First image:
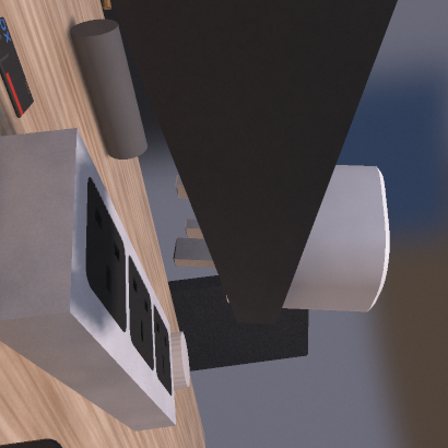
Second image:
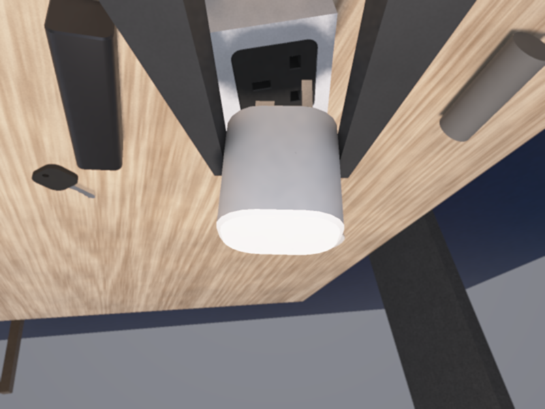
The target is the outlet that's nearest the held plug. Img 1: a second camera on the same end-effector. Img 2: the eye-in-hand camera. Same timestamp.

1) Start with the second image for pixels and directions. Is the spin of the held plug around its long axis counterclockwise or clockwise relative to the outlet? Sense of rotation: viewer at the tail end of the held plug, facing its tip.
clockwise
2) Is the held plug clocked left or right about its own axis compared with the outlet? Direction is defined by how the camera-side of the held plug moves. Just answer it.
right
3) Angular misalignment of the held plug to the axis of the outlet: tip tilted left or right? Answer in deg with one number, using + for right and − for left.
10.6
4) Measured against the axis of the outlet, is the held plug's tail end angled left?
yes
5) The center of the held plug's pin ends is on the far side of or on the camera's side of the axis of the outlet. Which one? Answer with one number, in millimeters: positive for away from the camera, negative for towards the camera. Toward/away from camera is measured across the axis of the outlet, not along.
-13.0
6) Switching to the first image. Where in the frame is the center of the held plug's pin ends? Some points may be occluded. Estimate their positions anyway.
(178, 232)
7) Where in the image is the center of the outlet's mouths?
(108, 259)
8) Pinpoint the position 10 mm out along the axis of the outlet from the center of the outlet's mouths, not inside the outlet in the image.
(137, 256)
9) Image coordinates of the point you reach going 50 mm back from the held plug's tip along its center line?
(333, 238)
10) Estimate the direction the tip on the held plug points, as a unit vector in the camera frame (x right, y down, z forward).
[-1.00, -0.04, 0.03]
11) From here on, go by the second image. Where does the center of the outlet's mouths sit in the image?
(276, 83)
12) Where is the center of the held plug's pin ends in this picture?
(282, 103)
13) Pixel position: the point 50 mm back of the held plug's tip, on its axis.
(280, 206)
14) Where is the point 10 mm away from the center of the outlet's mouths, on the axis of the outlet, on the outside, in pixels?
(279, 97)
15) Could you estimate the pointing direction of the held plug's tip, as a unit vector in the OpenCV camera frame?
[0.03, -0.88, 0.47]
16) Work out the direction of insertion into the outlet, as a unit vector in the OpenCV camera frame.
[-0.16, -0.86, 0.48]
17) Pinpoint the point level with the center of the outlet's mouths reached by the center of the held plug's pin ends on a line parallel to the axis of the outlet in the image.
(273, 62)
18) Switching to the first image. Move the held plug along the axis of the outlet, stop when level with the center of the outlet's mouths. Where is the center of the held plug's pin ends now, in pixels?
(97, 242)
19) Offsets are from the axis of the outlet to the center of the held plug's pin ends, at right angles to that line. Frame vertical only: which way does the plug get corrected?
Toward the bottom
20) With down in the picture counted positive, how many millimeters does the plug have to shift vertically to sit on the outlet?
6.2 mm
